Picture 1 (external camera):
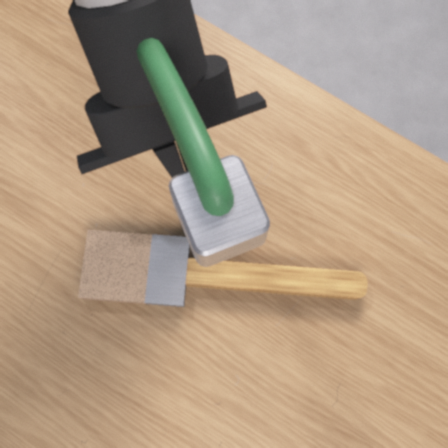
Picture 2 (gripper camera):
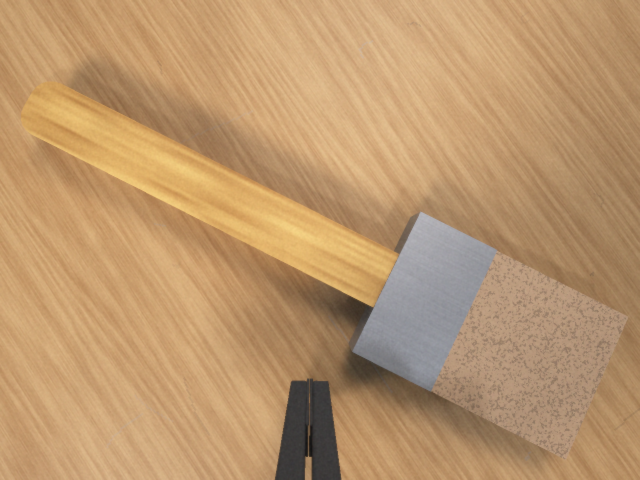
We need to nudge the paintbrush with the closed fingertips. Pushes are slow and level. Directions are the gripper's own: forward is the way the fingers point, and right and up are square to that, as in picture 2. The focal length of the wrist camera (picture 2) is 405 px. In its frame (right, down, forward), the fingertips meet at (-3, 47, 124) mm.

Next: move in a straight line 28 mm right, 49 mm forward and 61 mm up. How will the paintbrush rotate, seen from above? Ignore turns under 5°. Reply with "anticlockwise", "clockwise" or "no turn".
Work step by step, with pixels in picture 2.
The push goes from (309, 395) to (399, 145).
In picture 2, it goes mostly up.
The center of mass is at (369, 273).
The push's line passes left of the center of mass.
Pushing up, left of the center of mass, turns it clockwise.
Answer: clockwise

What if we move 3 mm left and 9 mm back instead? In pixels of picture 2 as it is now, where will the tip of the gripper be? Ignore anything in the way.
(299, 421)

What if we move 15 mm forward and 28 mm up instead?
(311, 293)

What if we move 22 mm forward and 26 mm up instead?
(311, 283)
